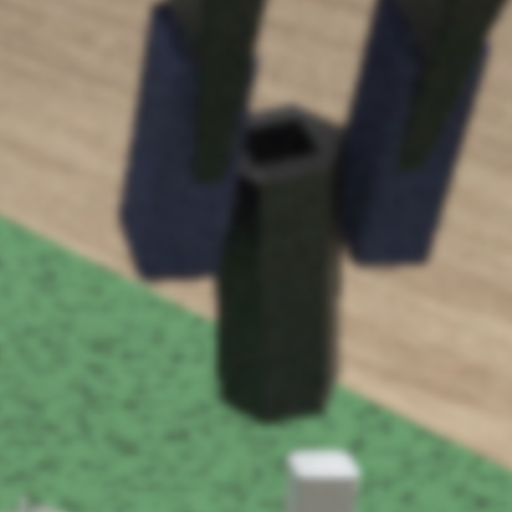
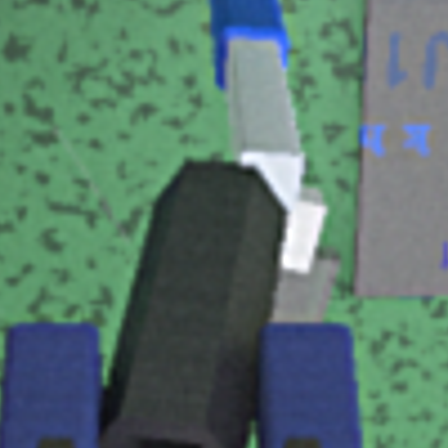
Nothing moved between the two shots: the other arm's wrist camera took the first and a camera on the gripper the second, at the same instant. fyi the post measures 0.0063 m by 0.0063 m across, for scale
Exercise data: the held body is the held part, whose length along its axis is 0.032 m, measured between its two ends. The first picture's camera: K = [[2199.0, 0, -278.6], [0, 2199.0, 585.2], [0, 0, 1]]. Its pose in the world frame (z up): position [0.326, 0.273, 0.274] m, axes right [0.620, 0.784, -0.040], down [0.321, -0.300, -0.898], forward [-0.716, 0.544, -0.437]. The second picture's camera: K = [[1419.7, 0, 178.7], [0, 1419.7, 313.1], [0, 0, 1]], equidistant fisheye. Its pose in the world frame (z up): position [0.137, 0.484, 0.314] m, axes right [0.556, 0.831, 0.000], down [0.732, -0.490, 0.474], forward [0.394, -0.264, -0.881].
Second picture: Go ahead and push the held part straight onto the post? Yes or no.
No. Tilt the held part's back end 11.9 deg right and 17.7 deg toward the camera, pivoting on its leading end. Roll it 4.8 deg clockwise, as seen from its back end. Shift the held part 5.0 mm right and 2.0 mm away from the camera. Then guide it straight on.
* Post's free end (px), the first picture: (323, 464)
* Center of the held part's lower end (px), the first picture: (278, 388)
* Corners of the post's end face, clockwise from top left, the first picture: (287, 454), (345, 452), (359, 475), (300, 477)
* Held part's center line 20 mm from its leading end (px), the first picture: (277, 240)
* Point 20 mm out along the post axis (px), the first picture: (338, 289)
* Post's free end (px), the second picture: (269, 182)
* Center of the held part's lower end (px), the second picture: (222, 203)
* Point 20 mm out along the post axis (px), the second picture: (282, 267)
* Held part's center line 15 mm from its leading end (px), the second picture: (197, 314)
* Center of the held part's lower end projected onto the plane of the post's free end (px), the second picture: (220, 169)
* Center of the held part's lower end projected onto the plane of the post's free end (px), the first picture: (272, 463)

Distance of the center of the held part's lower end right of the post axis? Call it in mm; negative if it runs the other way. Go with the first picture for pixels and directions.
-5.3

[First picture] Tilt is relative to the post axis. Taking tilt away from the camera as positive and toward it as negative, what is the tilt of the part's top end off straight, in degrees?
-21.0°

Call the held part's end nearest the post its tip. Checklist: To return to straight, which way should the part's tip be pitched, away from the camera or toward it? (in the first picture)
The tip should be pitched 21.0° toward the camera.
